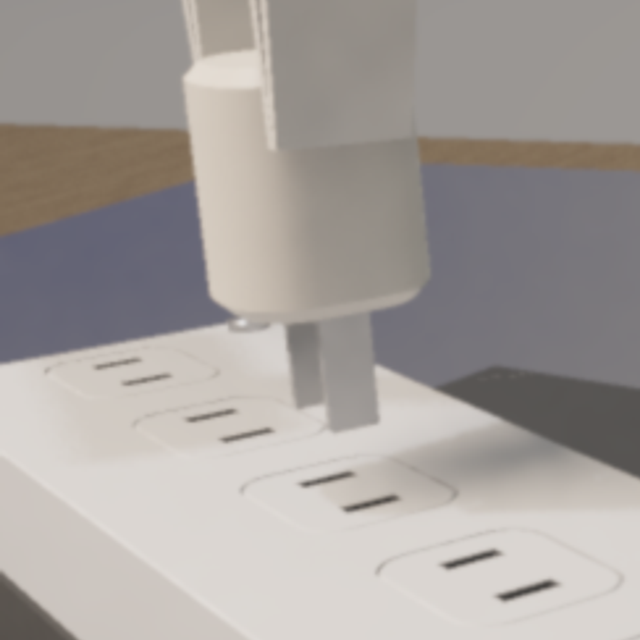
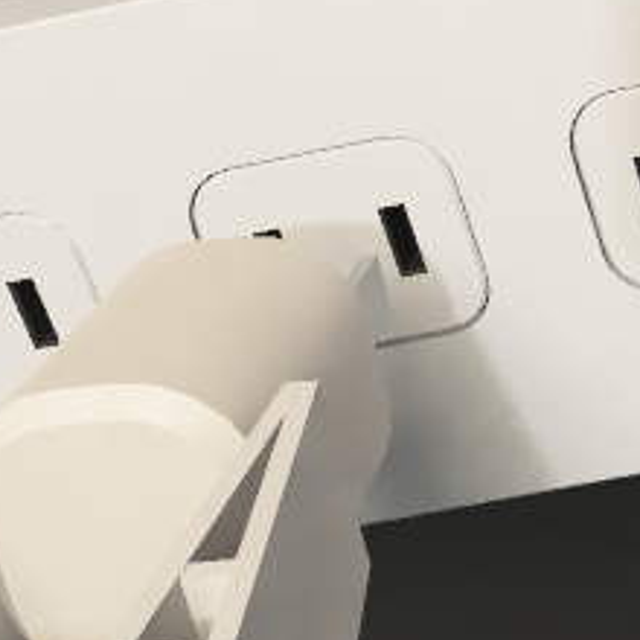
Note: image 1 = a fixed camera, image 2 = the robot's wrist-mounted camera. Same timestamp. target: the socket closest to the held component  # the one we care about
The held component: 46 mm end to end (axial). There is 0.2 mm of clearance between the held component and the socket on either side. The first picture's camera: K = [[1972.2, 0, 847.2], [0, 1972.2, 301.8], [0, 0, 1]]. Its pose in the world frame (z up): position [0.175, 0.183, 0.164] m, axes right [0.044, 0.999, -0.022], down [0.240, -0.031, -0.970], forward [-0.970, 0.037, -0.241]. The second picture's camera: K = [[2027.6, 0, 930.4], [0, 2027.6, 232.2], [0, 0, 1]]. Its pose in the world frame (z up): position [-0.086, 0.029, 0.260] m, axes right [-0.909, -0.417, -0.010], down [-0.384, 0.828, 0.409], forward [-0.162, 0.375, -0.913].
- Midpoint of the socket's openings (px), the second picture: (340, 253)
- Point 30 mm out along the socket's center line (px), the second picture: (242, 402)

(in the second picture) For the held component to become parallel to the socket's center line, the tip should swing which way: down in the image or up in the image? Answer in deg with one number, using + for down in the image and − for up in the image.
-1

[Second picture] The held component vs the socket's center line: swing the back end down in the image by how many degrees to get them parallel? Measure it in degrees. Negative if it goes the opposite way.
1
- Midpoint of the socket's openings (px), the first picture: (348, 491)
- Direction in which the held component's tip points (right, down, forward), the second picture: [0.02, -0.39, 0.92]
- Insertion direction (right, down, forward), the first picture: [0.02, 0.97, 0.24]

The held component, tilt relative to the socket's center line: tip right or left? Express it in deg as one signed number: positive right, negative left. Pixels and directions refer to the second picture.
0

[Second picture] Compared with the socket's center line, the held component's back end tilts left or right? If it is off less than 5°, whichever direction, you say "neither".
neither

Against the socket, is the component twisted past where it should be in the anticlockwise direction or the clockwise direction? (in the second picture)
clockwise

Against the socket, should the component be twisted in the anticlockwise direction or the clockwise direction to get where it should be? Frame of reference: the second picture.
anticlockwise

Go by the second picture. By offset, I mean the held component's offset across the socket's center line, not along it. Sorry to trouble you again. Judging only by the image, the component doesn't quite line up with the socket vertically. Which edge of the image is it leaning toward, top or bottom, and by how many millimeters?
Top, 0.7 mm

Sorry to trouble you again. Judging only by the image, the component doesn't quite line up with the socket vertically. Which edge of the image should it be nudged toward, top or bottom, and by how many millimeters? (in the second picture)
Bottom, 0.7 mm
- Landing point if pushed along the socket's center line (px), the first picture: (342, 491)
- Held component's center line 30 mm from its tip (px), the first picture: (310, 183)

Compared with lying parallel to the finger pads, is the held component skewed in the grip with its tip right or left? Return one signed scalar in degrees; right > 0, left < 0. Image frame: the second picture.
0
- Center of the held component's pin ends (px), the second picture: (311, 291)
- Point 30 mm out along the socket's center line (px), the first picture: (328, 262)
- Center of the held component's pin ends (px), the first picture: (336, 416)
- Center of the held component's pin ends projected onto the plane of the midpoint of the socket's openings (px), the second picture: (341, 246)

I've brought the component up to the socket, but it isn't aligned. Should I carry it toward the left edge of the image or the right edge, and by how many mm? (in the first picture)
The right edge, 0.7 mm

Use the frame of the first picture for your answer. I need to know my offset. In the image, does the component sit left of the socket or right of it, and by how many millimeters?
Left of it, 0.7 mm
